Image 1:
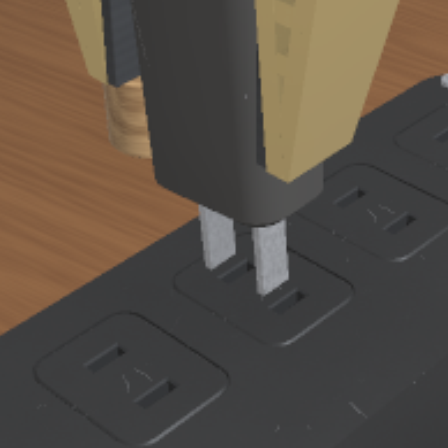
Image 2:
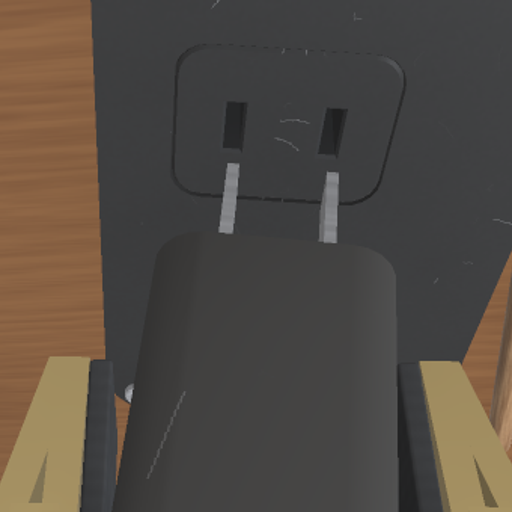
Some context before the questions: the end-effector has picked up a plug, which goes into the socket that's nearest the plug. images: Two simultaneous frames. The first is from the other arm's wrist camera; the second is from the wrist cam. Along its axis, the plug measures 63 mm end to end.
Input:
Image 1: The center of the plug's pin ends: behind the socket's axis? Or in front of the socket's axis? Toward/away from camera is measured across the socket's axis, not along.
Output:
in front
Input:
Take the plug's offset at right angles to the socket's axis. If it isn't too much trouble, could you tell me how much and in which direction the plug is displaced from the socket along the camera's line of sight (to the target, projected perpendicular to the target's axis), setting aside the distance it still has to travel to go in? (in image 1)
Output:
3.2 mm toward the camera
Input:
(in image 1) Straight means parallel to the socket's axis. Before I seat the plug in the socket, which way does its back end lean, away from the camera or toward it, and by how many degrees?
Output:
Away from the camera, by 3 degrees.
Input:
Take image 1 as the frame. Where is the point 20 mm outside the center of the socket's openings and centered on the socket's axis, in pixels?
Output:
[260, 196]
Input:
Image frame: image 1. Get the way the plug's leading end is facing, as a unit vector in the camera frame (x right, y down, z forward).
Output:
[0.05, 0.81, 0.59]
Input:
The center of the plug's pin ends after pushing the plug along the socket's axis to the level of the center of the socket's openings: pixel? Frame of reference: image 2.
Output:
[280, 158]
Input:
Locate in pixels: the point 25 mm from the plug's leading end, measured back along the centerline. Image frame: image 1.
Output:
[235, 152]
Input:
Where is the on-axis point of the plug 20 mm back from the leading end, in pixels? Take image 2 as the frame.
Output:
[271, 298]
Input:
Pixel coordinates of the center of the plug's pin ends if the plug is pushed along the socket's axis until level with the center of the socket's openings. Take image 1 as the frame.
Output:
[247, 297]
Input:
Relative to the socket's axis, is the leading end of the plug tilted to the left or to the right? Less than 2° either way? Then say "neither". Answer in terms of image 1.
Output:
right
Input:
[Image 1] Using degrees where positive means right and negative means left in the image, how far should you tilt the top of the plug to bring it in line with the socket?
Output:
3°
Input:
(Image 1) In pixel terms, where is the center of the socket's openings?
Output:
[262, 285]
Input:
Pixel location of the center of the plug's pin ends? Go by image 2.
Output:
[280, 185]
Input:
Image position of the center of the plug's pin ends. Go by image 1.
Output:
[246, 274]
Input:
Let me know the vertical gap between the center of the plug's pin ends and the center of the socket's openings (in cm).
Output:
0.54
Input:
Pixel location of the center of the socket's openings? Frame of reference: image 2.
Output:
[282, 131]
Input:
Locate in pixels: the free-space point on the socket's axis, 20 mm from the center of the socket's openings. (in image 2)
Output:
[283, 240]
